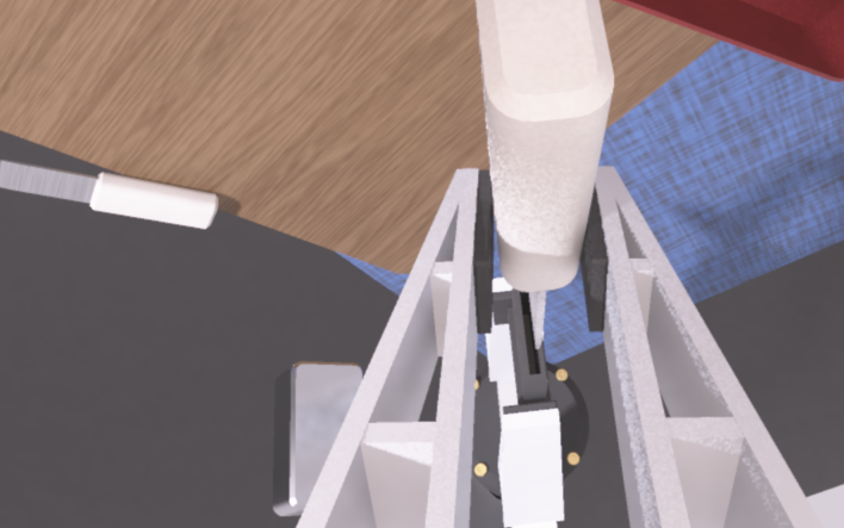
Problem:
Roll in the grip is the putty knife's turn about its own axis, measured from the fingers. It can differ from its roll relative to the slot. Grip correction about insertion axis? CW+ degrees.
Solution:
+5.6°

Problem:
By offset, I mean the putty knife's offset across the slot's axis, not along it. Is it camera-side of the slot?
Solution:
No.
